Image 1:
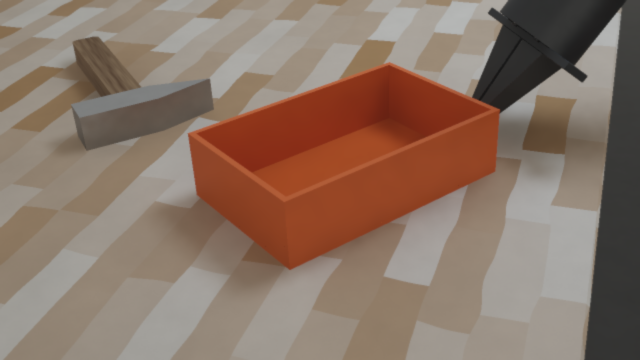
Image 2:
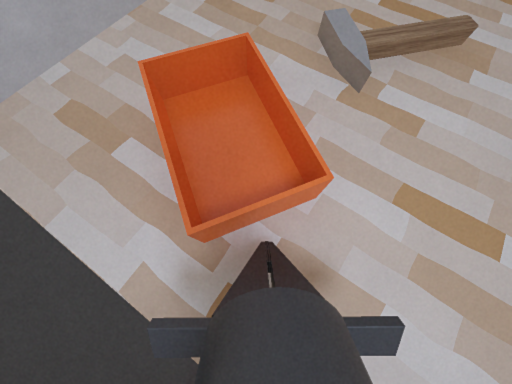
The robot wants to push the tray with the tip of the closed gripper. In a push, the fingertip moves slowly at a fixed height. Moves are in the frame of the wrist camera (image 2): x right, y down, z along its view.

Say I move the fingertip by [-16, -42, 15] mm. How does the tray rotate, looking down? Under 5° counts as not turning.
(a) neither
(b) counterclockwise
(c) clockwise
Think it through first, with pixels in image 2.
The push goes from [266, 245] to [248, 196].
In image 2, it goes mostly up.
The center of mass is at [228, 135]. Projected to the push's height, it's at [229, 140].
The push's line passes through the center of mass.
Pushing up, through the center of mass, slides it with almost no turn.
Answer: a

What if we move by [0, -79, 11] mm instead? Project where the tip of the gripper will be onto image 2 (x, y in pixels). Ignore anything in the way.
[265, 155]

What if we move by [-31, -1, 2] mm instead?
[230, 243]
